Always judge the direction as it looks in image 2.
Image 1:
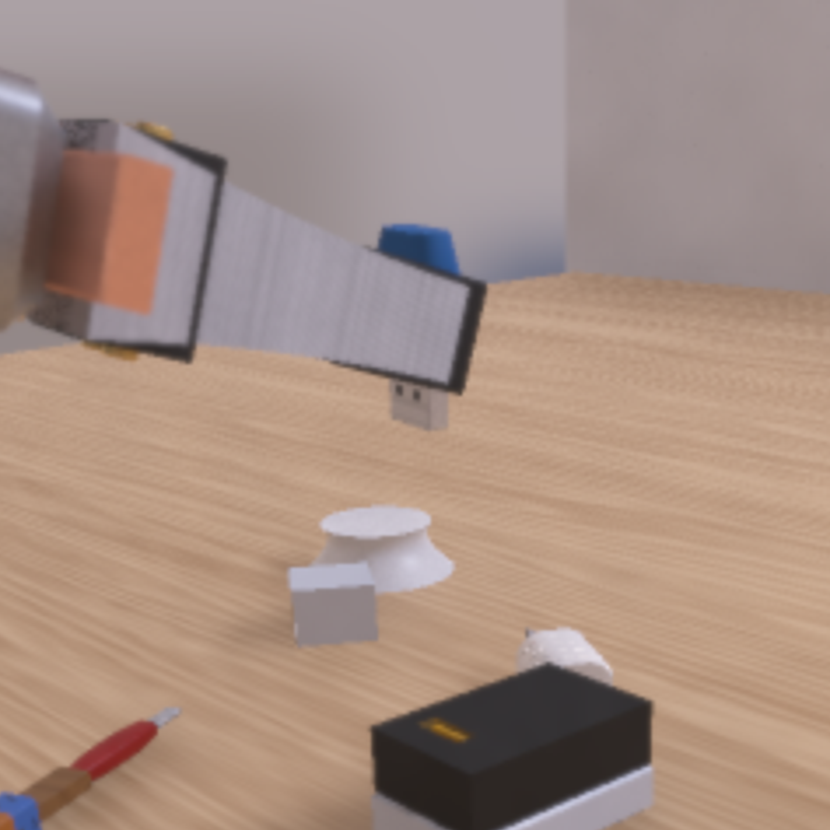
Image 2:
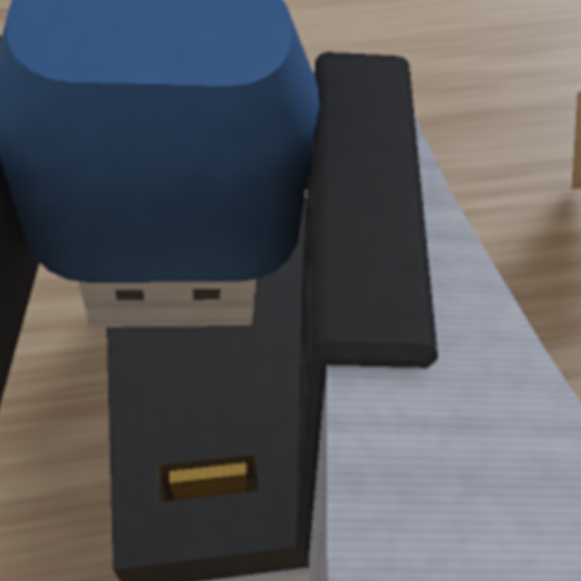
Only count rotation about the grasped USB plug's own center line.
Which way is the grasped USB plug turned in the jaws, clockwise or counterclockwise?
counterclockwise
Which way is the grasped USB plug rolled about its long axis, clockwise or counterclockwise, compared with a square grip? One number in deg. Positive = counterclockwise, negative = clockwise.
4
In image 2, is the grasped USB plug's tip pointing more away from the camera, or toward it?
away
